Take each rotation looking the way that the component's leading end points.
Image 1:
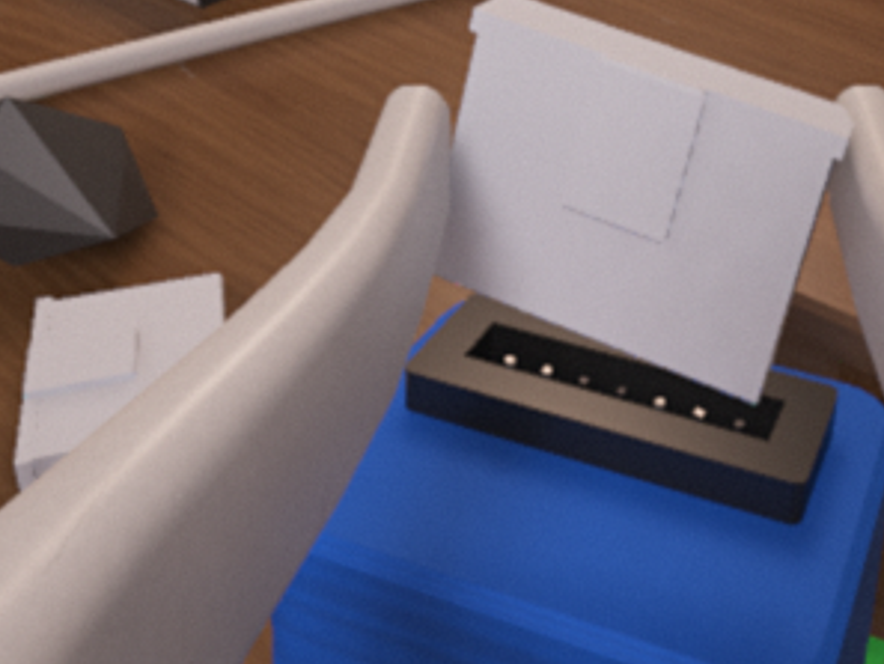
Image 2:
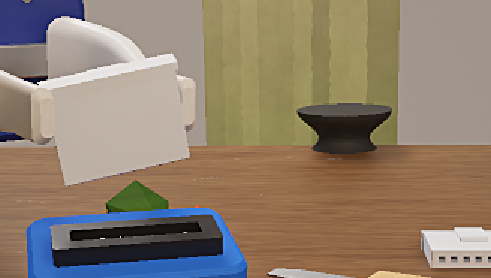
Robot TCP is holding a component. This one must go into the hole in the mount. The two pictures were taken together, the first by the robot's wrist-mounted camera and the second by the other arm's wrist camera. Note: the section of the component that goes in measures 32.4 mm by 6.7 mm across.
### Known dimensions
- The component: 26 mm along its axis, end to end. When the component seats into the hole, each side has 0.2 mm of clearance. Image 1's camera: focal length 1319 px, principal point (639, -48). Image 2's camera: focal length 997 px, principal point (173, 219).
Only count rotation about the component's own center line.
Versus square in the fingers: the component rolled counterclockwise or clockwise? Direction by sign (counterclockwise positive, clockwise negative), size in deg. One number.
-17

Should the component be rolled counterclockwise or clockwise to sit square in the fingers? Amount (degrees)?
Counterclockwise, 17 deg
